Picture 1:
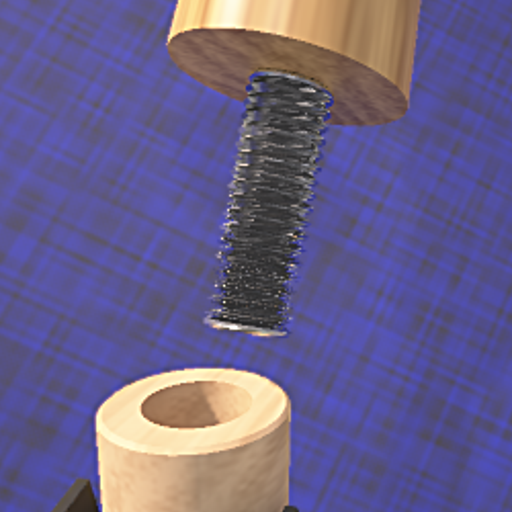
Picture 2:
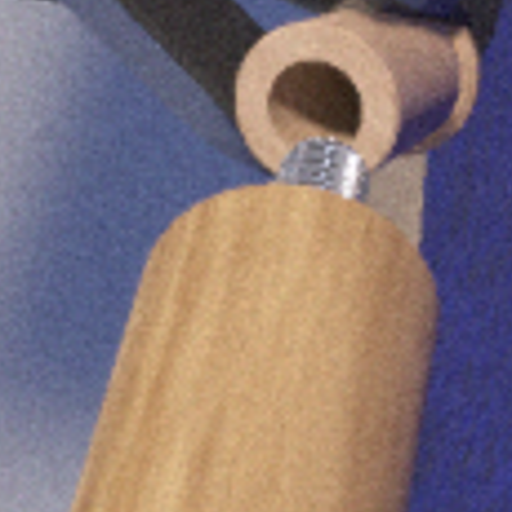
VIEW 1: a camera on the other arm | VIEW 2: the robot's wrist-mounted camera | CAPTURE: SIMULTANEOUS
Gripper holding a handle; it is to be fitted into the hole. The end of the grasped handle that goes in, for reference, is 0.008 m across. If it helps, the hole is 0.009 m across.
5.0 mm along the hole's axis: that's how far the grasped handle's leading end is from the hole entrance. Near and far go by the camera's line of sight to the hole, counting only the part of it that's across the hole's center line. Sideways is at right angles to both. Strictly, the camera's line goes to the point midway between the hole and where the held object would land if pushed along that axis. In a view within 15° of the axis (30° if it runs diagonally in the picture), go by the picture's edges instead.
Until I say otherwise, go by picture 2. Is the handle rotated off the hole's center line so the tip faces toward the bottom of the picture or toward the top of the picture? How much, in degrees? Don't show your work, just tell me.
19° up

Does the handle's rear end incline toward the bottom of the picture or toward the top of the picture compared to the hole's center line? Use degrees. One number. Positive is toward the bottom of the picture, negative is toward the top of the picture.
19

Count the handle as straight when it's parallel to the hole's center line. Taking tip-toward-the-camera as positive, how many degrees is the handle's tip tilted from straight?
-4 degrees

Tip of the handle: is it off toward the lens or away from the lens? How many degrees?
Away from the lens, 4°

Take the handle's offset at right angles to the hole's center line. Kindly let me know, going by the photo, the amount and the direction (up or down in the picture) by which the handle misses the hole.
Down, 6 mm

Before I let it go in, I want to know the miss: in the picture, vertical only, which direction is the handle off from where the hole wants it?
Down
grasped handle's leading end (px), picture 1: [247, 330]
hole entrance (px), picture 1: [198, 403]
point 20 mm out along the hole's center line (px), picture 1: [192, 165]
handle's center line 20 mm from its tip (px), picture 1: [286, 115]
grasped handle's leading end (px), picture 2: [324, 175]
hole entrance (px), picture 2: [315, 108]
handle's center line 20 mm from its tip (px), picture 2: [297, 293]
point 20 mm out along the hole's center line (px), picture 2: [226, 148]
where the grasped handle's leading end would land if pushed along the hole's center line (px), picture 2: [343, 164]
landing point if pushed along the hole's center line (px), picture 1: [246, 381]
